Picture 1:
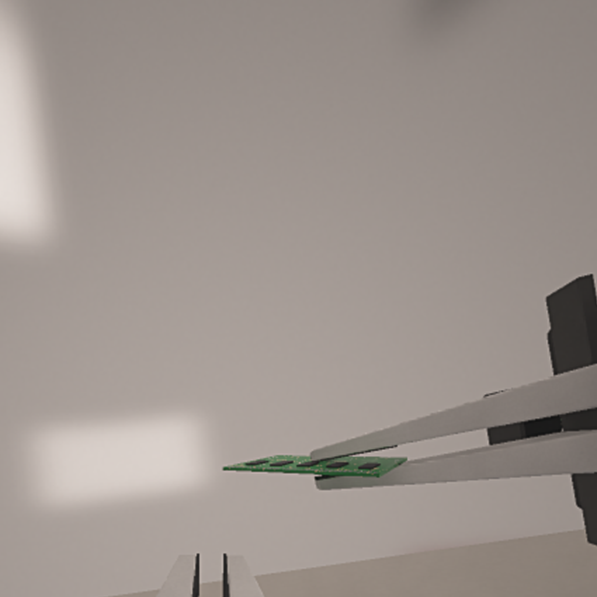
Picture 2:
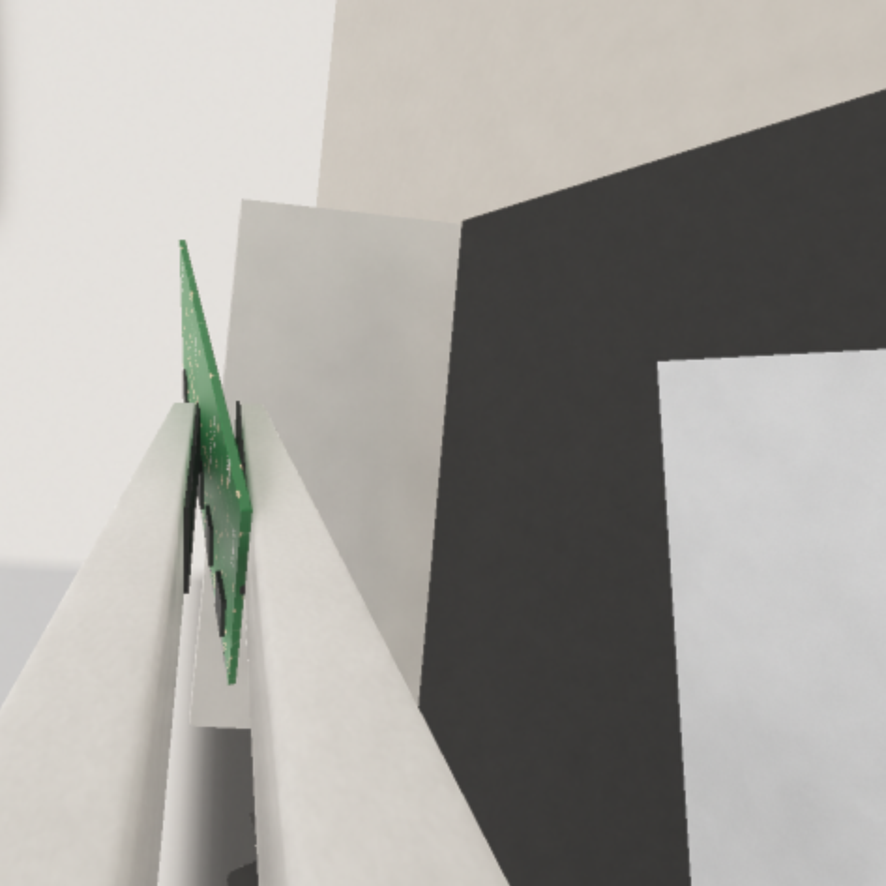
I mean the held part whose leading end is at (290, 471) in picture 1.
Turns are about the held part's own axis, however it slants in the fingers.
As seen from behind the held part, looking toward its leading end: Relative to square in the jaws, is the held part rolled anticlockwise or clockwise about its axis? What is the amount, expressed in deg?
10.8° anticlockwise
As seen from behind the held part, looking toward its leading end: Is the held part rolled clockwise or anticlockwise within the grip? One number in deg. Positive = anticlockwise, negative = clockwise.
10.8
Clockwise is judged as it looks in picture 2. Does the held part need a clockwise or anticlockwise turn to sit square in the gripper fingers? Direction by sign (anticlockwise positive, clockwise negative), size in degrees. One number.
-10.8
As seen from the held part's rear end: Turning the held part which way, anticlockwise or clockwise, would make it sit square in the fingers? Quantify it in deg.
10.8° clockwise
